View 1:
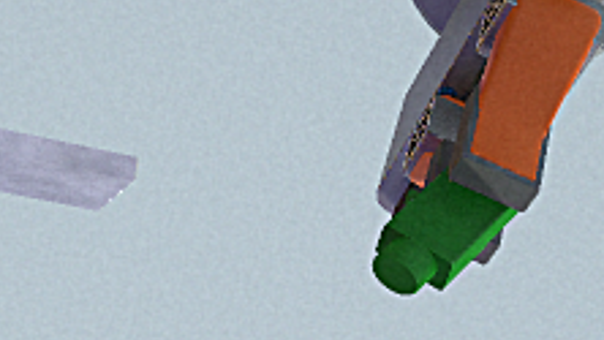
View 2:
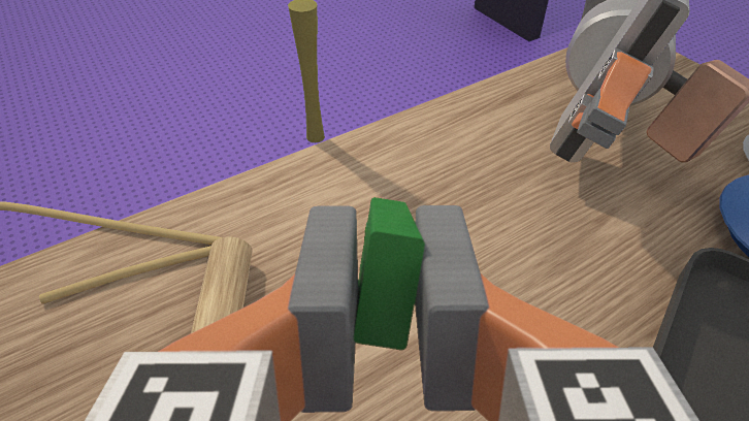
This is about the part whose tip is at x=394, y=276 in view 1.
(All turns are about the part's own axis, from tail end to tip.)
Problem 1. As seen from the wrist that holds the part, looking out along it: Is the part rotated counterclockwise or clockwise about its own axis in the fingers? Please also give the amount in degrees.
10° clockwise
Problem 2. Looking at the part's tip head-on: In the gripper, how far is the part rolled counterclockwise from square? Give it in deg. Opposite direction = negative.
10
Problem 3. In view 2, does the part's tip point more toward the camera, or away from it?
away
